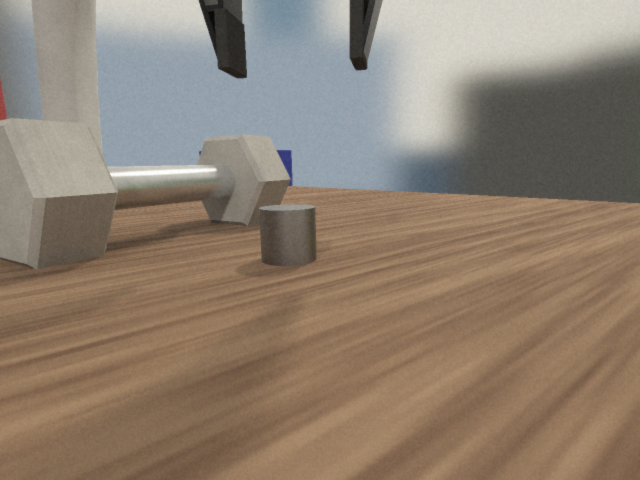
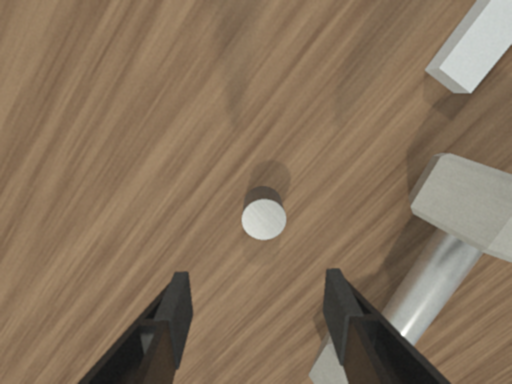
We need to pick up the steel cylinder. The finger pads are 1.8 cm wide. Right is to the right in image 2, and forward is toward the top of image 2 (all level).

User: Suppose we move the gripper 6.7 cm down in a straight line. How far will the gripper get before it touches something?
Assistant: All the way
